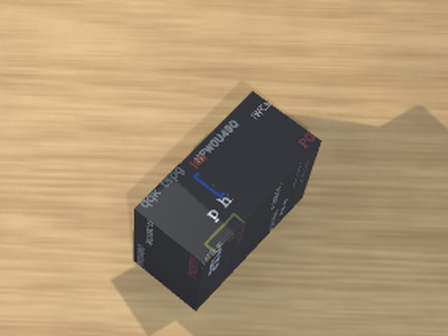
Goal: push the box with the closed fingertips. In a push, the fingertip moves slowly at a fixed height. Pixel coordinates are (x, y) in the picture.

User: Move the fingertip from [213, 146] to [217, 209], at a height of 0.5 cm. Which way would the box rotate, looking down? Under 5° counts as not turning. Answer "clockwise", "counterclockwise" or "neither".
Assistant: clockwise
